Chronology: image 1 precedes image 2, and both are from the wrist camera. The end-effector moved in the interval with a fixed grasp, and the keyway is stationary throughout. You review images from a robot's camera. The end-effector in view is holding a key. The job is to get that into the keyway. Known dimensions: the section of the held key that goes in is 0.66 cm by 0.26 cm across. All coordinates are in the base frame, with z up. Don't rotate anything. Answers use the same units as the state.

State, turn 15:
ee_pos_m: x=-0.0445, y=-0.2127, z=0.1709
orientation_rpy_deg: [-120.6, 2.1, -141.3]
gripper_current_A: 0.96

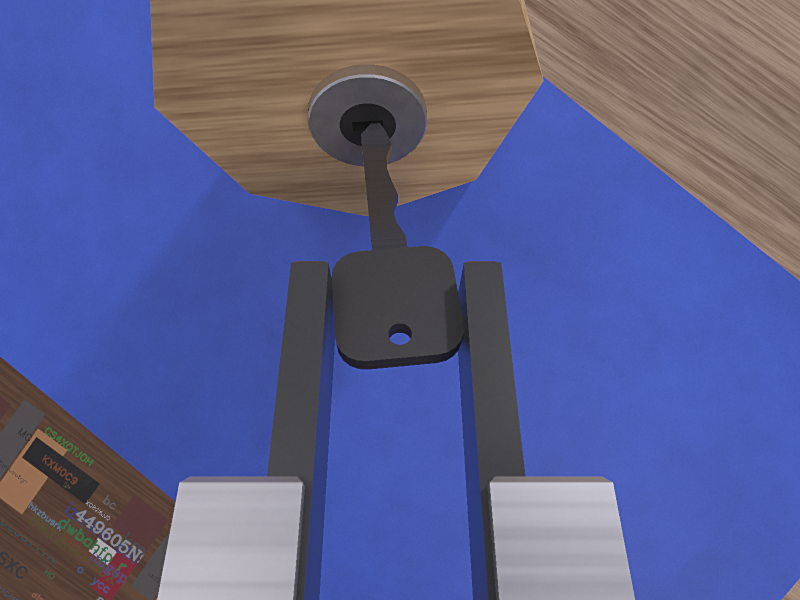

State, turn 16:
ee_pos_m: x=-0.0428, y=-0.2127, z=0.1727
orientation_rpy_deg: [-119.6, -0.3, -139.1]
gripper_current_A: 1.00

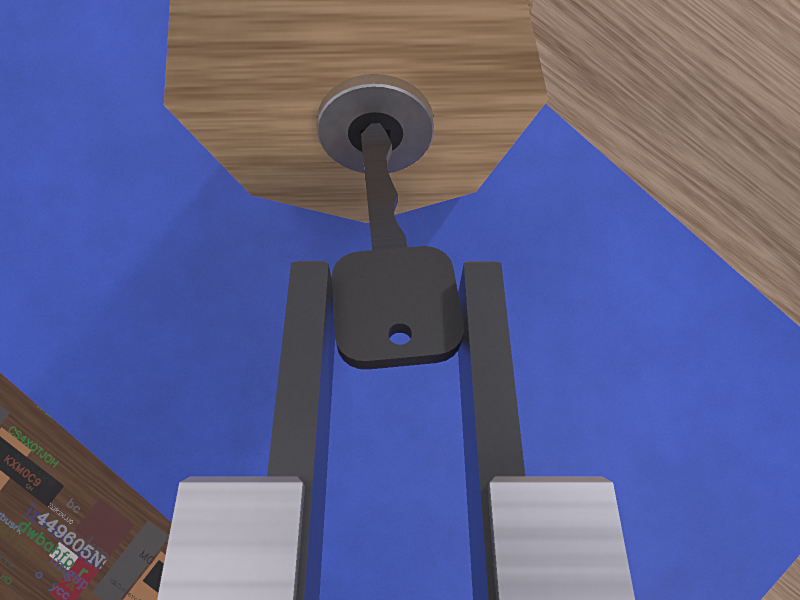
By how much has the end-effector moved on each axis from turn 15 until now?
x=0.0017, y=0.0000, z=0.0018

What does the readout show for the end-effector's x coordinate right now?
-0.0428 m

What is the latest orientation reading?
[-119.6, -0.3, -139.1]
